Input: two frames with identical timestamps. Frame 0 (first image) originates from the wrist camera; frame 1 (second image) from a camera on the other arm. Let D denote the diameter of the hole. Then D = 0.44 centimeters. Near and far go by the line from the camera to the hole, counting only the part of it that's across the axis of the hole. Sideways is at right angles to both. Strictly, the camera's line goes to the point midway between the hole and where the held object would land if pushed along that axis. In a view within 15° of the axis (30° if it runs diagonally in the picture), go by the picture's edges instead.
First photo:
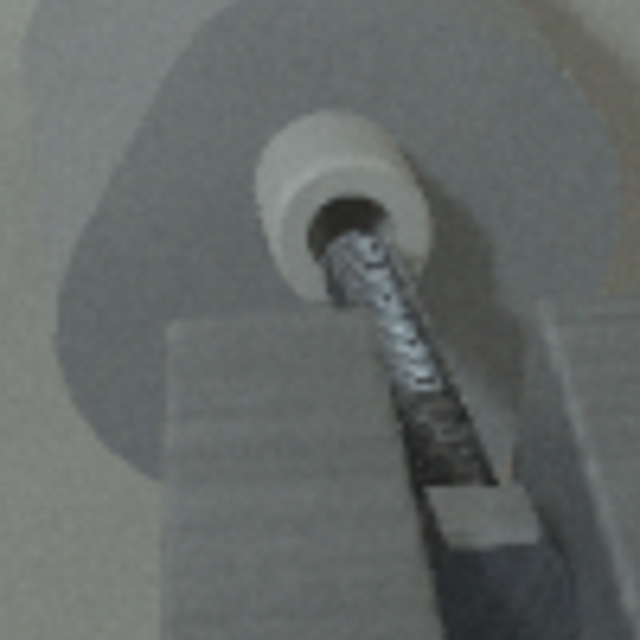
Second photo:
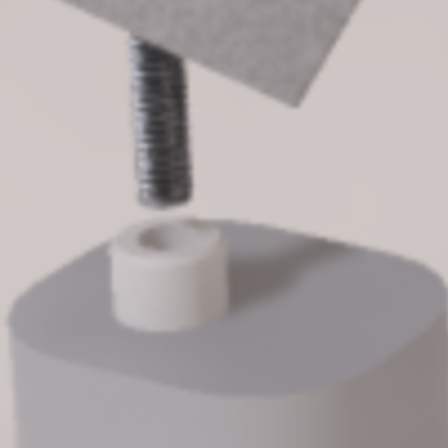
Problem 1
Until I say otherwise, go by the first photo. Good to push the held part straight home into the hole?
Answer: Yes. It's lined up and straight, so slide it straight in.
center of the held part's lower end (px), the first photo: (362, 267)
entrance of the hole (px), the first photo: (352, 237)
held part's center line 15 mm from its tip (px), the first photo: (430, 444)
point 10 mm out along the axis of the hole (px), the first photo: (395, 344)
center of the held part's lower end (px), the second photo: (165, 199)
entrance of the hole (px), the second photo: (167, 237)
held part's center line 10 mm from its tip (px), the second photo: (157, 67)
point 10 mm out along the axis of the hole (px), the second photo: (160, 105)
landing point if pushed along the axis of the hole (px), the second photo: (167, 237)
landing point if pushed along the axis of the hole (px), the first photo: (351, 237)

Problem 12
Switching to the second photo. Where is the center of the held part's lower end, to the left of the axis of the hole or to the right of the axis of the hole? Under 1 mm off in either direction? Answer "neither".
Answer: neither
